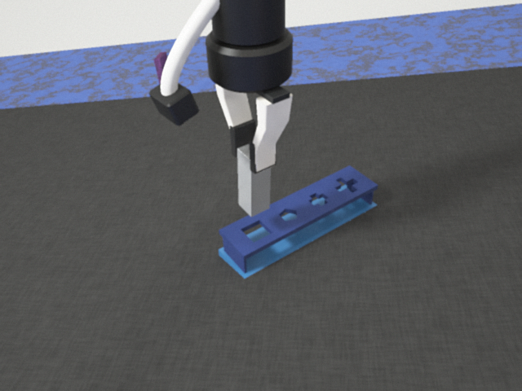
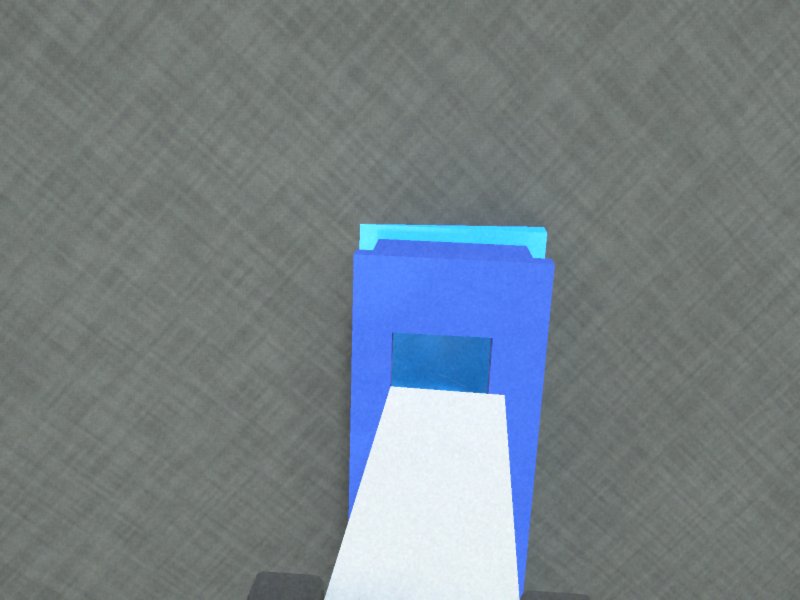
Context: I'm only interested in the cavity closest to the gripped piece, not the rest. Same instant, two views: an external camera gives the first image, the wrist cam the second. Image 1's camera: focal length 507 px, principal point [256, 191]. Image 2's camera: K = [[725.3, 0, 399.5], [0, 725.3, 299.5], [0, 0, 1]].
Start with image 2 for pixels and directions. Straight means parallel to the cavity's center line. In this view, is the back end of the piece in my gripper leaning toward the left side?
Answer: Yes
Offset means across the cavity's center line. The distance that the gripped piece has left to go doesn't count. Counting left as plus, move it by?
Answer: 1.4 mm
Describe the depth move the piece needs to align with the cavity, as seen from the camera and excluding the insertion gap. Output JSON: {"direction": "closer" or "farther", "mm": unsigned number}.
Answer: {"direction": "farther", "mm": 1.0}
